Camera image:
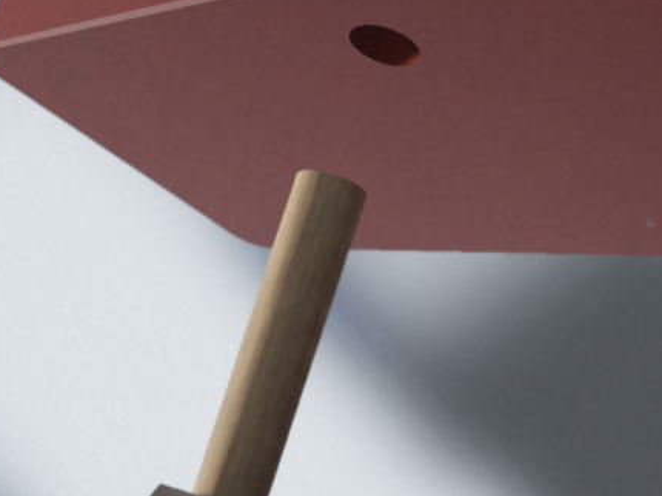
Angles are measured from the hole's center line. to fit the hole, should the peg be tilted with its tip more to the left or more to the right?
right
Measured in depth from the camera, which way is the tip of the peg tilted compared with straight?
Toward the camera
